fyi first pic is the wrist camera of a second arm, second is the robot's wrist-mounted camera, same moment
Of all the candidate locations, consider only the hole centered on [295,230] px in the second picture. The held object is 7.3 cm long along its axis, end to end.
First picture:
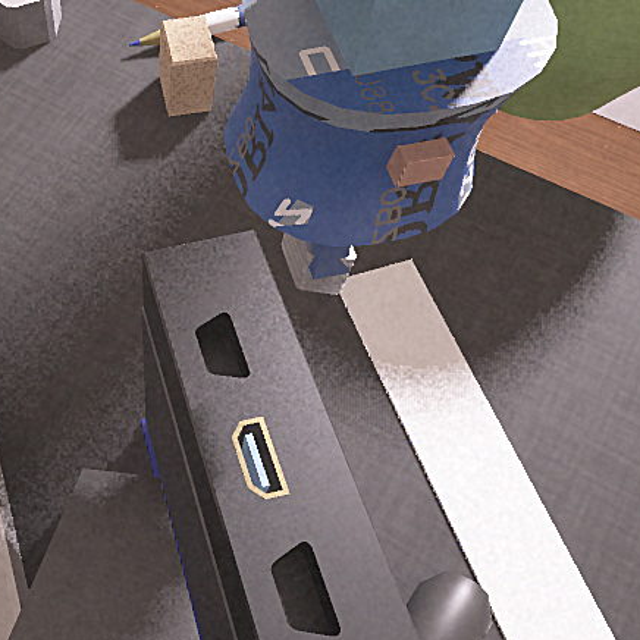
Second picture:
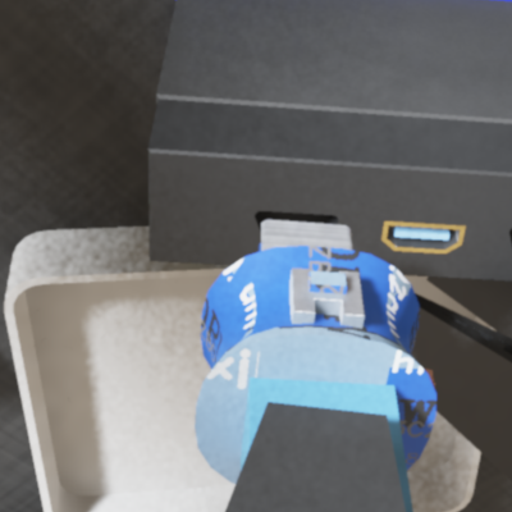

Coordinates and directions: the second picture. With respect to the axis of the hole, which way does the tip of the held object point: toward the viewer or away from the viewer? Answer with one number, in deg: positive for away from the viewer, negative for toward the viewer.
-0.6

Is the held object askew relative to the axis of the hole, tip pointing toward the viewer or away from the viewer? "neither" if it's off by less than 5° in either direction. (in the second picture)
neither

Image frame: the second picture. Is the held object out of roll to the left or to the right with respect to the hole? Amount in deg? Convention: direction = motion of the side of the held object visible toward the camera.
right, 1.9°

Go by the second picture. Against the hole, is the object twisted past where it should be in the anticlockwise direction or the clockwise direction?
clockwise

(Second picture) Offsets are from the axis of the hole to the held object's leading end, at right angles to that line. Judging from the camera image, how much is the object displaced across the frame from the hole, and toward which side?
1.6 mm toward the right

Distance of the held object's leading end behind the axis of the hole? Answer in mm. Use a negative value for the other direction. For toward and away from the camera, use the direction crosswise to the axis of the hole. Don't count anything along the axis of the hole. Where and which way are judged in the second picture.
-13.8

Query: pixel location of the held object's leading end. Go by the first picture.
(307, 263)

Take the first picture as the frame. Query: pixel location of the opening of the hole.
(220, 347)

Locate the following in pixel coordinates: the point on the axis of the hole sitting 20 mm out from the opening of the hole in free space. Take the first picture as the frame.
(230, 285)

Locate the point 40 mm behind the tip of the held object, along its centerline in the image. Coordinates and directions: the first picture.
(379, 44)

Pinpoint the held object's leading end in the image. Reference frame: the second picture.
(304, 238)

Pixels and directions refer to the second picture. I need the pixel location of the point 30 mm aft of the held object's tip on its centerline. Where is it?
(311, 352)

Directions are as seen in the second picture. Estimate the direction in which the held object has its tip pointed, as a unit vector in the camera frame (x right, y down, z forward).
[-0.06, -0.62, 0.78]

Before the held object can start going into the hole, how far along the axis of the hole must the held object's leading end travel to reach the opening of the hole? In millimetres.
22.2 mm

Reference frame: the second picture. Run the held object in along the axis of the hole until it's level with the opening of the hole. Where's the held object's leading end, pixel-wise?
(302, 172)

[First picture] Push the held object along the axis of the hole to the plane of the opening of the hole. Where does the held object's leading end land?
(284, 334)

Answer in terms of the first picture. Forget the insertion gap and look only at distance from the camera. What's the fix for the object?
Move it toward the camera.

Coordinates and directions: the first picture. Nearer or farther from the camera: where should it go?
nearer

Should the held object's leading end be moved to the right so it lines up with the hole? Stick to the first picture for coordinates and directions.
no

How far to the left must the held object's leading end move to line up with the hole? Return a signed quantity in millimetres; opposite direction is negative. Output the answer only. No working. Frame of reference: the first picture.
12.4
